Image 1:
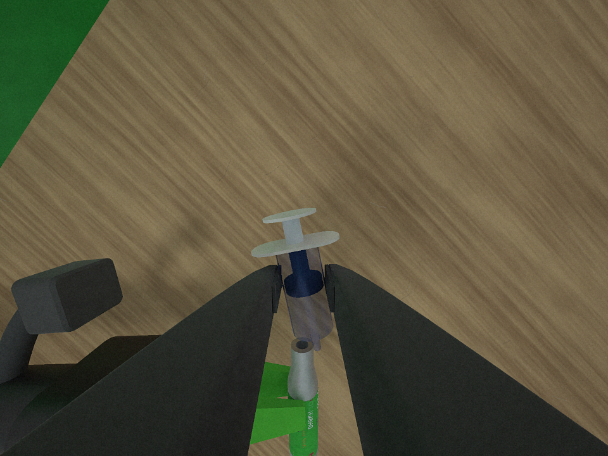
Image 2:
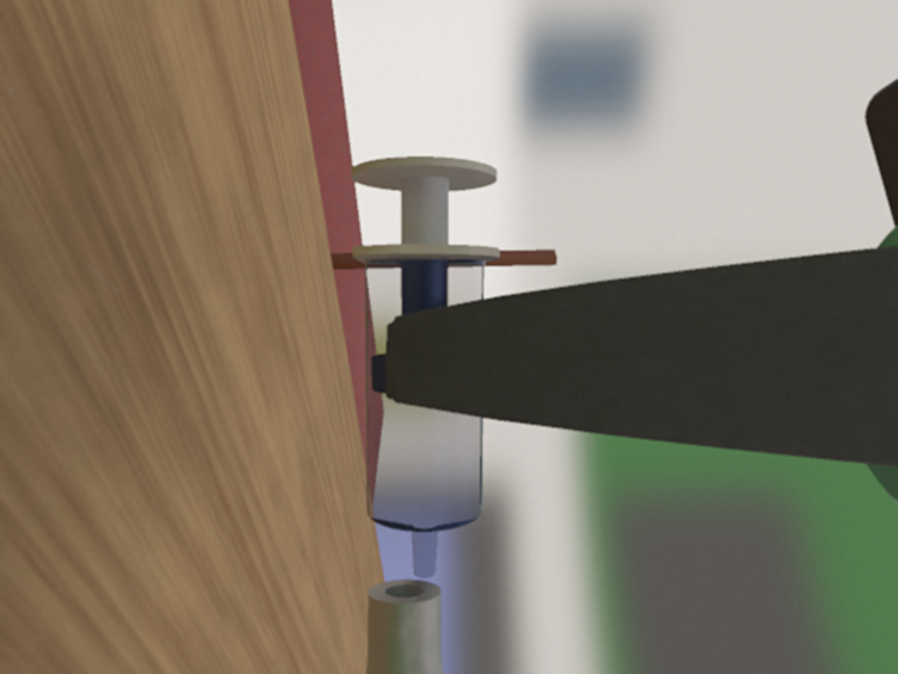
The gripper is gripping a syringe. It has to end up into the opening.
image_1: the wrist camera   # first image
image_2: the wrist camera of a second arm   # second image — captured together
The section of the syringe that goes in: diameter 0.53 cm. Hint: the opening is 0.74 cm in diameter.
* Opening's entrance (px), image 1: (302, 344)
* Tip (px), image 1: (317, 348)
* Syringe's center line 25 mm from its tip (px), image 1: (309, 308)
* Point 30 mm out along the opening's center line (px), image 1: (301, 297)
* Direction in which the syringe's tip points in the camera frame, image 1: [0.19, 0.96, 0.18]
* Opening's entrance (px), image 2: (404, 590)
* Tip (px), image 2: (424, 573)
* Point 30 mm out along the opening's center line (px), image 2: (406, 425)
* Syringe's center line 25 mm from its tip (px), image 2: (424, 449)
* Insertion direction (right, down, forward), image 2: [0.00, 0.99, -0.10]
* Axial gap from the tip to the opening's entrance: 0.0005 m
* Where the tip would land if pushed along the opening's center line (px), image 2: (424, 575)
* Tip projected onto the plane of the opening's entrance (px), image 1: (317, 349)
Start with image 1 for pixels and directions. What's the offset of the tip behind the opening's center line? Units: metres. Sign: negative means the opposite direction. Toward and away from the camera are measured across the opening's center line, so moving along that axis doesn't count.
-0.0036
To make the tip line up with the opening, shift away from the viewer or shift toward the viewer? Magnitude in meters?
0.0036 m away
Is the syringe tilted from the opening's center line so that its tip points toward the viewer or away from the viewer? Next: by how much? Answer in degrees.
0.2° toward
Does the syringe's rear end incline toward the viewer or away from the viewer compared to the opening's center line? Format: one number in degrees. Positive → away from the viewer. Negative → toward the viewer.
+0.2
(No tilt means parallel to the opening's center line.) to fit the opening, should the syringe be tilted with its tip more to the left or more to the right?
left
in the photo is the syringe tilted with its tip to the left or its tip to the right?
right
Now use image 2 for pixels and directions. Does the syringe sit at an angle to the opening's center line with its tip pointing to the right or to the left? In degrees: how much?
0.4° right
